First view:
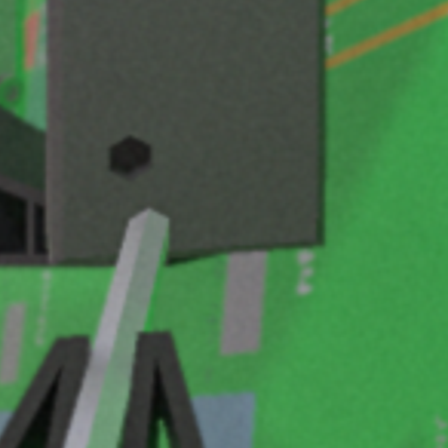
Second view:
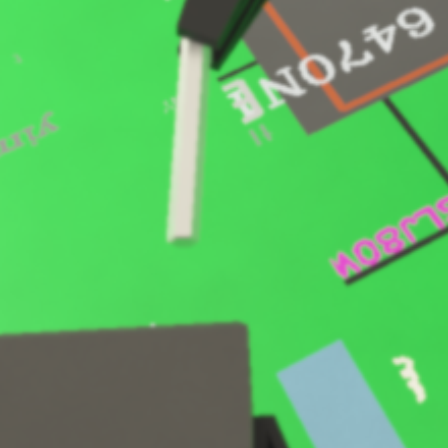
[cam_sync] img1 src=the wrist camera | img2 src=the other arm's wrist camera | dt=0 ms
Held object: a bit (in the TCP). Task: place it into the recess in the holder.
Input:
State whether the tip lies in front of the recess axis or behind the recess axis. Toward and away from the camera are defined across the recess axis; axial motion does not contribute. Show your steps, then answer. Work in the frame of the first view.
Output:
The first view: tip at [150, 228], recess at [130, 158]
The second view: tip at [182, 242], recess at [156, 351]
Let g be the gap along the axis, d the offset away from the first view's camera, and s the offset to the right in the first view
s ≈ -0.1 mm
In the first view it looks 6.9 mm out along the axis: 0.27 g + 0.96 d = 6.9
In the second view it looks 13.5 mm out along the axis: 0.9 g - 0.08 d - 0.43 s = 13.5
Solving: g = 15.2 mm, d = 2.9 mm
Answer: Behind
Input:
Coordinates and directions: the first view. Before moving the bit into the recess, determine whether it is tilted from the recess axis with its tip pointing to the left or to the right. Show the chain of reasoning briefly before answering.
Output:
Tip at [150, 228]
30 mm back along its center line: [114, 369]
If it were straight, that would be at [183, 341]
The difference has a component of 74.4 px to the left
At about 13.21 px/mm, that's 74.4 / 13.21 = 5.6 mm
Its tail end leans asin(5.6 / 30) = 11° that way, so its tip points to the right
Answer: Right
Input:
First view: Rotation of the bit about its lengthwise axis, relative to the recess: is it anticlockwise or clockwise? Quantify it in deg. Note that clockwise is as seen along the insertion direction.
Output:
Anticlockwise, 2°
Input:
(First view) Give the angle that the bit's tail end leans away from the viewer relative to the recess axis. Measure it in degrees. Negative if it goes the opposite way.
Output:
1
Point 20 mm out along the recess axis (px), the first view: [147, 214]
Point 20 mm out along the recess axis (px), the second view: [160, 208]
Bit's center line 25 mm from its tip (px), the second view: [194, 71]
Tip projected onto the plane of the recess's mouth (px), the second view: [181, 352]
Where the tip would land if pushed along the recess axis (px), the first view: [137, 185]
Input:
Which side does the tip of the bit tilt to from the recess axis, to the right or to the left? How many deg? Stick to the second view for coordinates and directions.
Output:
Left, 3°
